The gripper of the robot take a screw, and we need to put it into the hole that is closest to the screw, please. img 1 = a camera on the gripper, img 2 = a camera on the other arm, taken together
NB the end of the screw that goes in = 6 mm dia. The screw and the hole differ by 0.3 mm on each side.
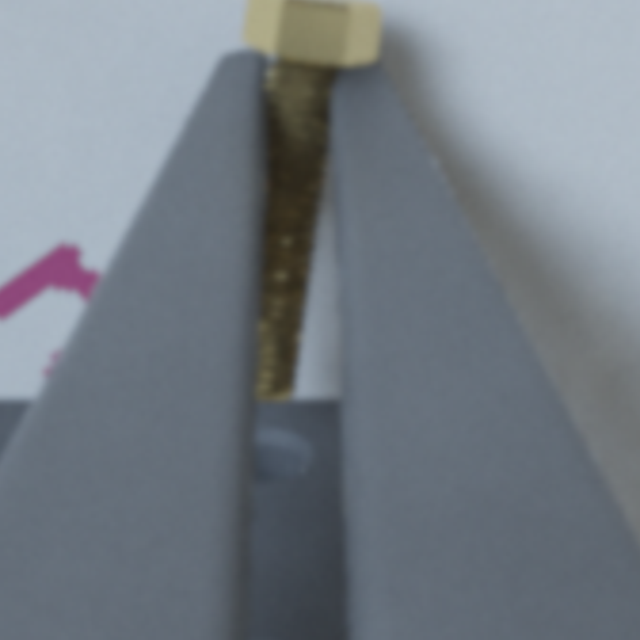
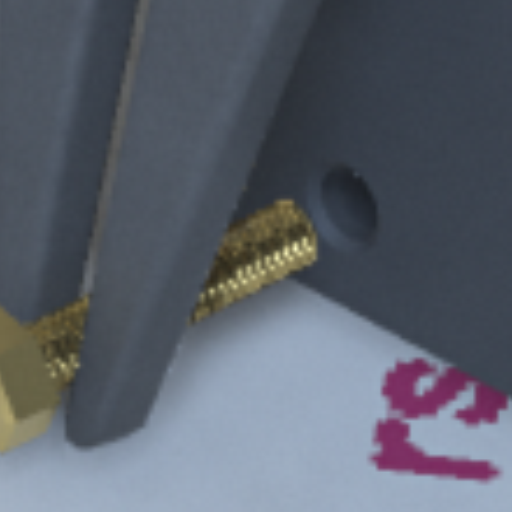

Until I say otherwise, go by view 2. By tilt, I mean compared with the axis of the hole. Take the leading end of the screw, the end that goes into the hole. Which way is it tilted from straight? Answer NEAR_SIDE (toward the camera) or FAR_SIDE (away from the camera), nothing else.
NEAR_SIDE
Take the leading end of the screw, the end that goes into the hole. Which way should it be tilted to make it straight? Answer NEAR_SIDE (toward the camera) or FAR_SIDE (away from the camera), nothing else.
FAR_SIDE
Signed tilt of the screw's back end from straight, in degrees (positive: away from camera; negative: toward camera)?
+11°
